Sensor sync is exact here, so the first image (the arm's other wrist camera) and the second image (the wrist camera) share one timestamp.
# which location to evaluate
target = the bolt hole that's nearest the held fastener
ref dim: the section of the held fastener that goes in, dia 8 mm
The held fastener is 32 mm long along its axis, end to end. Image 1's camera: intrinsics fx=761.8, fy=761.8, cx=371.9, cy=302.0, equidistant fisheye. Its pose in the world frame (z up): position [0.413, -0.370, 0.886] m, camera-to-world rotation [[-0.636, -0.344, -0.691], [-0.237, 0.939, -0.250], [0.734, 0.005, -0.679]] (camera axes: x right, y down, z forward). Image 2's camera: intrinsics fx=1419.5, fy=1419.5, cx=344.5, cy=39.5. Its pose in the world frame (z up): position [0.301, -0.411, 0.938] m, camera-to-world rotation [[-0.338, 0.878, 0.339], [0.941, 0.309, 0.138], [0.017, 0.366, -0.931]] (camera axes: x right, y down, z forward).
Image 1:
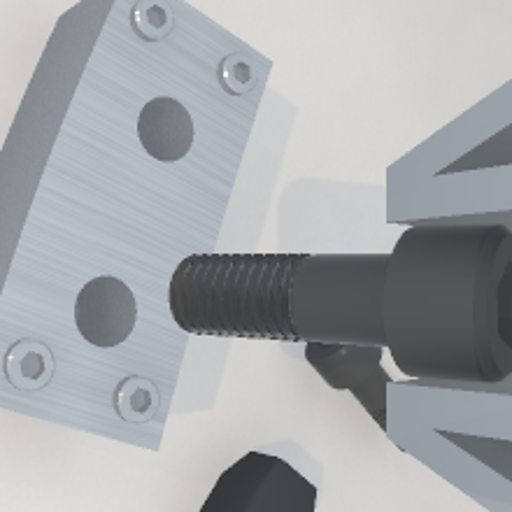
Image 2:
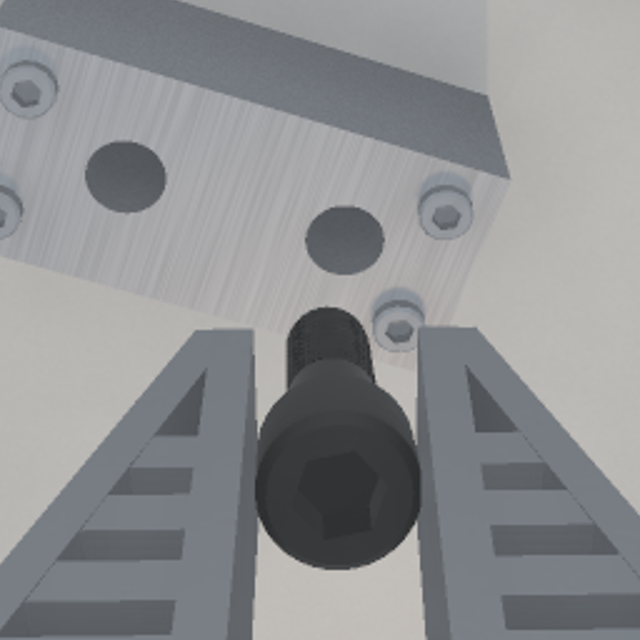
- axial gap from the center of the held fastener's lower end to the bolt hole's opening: 19.5 mm
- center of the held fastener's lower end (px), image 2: (327, 344)
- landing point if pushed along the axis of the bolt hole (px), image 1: (104, 294)
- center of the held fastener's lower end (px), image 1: (193, 294)
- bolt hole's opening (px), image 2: (345, 240)
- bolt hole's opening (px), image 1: (106, 311)
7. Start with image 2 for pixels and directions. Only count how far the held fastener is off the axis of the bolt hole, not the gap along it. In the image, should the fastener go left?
No
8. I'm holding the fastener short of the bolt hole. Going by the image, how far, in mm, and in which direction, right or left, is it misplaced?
2.0 mm, left
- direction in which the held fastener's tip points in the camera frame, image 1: [-0.88, -0.03, 0.48]
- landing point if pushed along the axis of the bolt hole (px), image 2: (326, 243)
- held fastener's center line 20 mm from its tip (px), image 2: (334, 428)
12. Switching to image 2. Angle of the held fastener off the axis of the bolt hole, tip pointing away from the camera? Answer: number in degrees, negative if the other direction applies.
+14.1
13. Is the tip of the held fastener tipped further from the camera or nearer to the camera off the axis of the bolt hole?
further
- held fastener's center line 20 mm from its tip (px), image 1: (371, 299)
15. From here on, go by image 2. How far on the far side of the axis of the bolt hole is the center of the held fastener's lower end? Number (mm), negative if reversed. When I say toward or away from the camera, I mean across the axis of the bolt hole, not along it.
+0.2
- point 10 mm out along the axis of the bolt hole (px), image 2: (346, 289)
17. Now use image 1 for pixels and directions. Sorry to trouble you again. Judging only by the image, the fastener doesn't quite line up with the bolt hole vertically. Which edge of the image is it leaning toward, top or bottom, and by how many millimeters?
Top, 2.0 mm
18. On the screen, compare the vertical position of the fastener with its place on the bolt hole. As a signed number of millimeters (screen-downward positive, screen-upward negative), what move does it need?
+2.0 mm
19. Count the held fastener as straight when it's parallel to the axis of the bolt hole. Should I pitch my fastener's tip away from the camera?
Yes.
